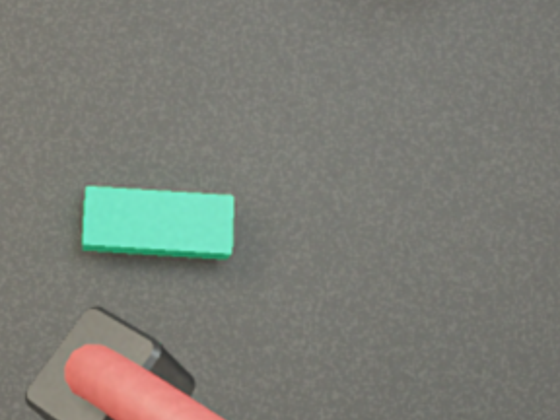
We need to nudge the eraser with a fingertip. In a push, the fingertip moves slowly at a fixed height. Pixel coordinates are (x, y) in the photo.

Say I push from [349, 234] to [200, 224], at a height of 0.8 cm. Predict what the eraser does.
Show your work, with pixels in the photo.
In the photo, it goes mostly left.
The center of mass is at [157, 223].
The push's line passes through the center of mass.
Pushing left, through the center of mass, slides it with almost no turn.
Answer: It slides along with almost no turn.
